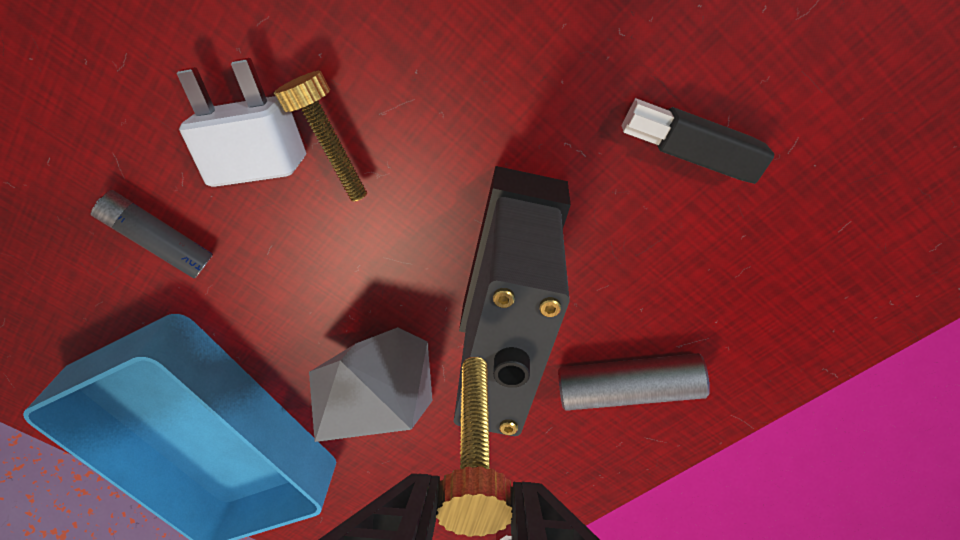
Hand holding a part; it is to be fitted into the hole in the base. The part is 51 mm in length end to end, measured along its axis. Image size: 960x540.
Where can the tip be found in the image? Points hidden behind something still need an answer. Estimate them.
[474, 364]
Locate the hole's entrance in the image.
[511, 375]
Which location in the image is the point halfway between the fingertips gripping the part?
[475, 497]
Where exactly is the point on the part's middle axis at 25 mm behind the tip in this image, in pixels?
[474, 429]
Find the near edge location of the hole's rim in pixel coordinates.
[512, 365]
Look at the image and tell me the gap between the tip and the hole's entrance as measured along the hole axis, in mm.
6.4
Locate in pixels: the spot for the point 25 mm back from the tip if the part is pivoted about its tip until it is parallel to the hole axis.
[468, 427]
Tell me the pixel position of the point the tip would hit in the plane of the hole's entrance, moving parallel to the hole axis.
[476, 351]
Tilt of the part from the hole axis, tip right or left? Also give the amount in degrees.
4.3 deg left
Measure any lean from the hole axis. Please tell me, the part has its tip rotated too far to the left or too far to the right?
Too far to the left.
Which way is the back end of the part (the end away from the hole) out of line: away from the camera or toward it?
Away from the camera
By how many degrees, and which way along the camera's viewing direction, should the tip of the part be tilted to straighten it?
2.3° away from the camera
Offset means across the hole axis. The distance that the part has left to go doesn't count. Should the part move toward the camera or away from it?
away
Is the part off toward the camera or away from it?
toward
